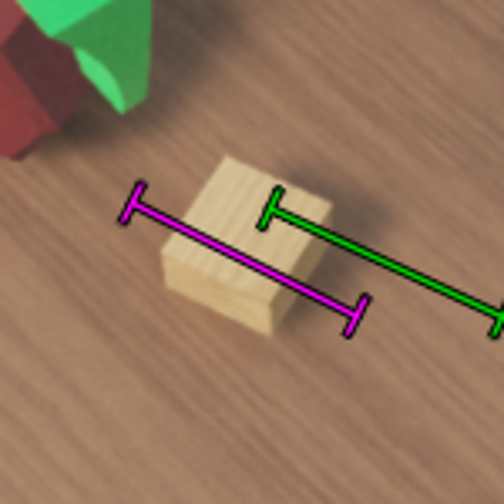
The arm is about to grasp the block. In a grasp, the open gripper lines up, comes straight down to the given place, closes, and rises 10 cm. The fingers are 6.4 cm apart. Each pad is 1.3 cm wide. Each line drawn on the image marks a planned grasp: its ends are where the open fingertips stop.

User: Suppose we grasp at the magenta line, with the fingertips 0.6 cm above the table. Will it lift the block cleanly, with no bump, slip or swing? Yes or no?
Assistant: Yes
